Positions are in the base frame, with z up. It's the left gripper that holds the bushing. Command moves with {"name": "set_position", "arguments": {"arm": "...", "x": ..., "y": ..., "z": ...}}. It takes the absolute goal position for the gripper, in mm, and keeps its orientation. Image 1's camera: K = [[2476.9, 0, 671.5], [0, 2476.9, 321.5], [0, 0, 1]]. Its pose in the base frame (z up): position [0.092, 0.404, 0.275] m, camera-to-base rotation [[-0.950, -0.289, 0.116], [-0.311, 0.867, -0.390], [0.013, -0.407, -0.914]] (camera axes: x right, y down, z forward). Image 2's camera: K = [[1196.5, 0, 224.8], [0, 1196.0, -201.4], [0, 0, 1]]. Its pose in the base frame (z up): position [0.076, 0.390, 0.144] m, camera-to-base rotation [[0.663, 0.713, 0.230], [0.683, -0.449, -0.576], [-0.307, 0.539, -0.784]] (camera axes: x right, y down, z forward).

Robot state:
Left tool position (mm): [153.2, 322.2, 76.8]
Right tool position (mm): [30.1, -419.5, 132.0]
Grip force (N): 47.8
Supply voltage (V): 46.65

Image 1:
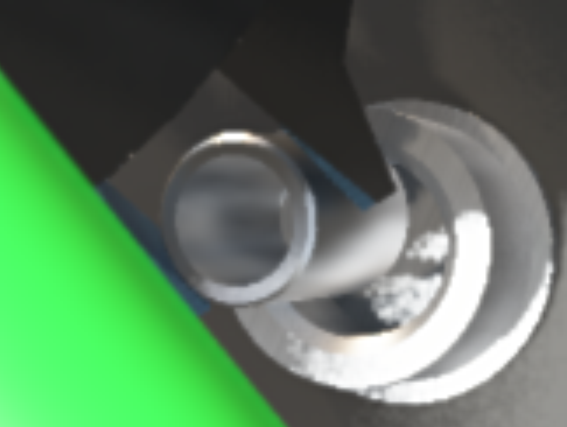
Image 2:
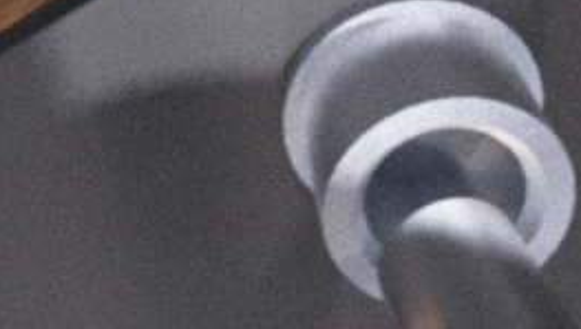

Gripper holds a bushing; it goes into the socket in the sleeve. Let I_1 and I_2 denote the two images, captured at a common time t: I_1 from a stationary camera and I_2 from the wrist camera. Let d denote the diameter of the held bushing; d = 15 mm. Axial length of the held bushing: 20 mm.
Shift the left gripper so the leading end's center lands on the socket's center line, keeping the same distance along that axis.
{"name": "set_position", "arguments": {"arm": "left", "x": 152.3, "y": 324.6, "z": 75.7}}
